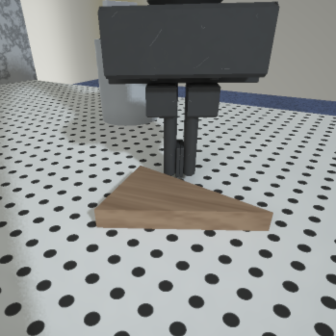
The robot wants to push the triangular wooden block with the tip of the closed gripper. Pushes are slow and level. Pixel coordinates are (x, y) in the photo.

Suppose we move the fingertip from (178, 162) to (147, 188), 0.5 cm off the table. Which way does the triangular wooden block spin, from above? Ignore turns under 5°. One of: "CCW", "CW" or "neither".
CCW
